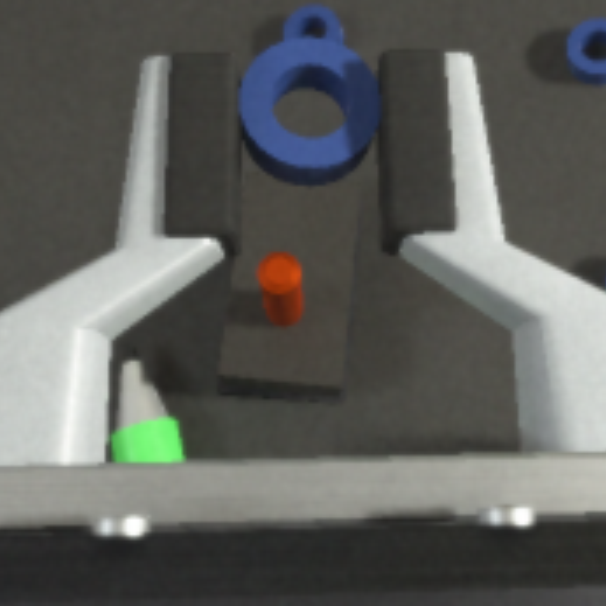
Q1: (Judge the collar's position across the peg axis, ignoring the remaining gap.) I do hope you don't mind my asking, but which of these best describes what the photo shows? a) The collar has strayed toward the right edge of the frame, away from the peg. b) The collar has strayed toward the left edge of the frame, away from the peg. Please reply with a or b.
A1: a

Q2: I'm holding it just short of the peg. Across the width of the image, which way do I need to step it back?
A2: To the left.

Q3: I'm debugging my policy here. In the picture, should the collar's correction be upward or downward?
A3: Upward

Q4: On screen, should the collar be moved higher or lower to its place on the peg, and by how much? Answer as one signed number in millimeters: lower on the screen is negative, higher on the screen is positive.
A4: +1 mm
